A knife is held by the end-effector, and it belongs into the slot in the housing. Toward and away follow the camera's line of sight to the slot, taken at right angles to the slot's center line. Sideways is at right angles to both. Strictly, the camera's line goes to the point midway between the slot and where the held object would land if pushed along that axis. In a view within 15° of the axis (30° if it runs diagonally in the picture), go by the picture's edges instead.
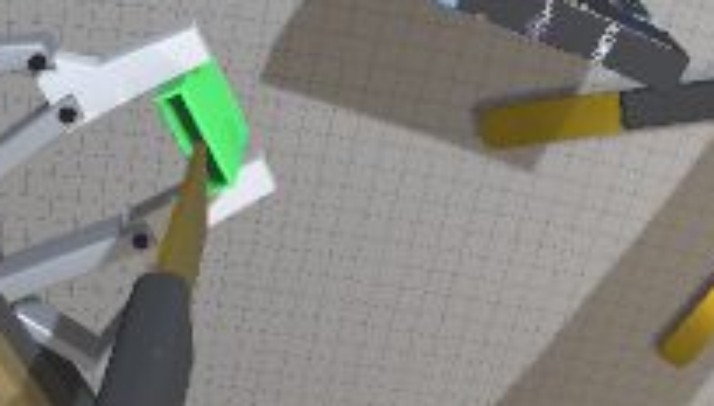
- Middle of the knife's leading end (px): (205, 175)
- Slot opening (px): (194, 142)
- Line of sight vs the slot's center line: 20.8°
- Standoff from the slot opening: 5.4 mm
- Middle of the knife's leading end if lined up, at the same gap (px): (192, 150)
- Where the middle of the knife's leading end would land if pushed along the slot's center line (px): (207, 166)
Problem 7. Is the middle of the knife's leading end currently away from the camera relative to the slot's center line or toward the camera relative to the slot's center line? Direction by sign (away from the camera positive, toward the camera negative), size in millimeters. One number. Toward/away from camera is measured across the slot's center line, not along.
5.0
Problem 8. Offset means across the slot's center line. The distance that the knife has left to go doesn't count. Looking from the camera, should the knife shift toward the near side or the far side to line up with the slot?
Near side
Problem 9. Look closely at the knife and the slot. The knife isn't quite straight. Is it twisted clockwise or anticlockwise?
clockwise
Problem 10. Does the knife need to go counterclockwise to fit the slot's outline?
Yes
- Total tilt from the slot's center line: 0.3°
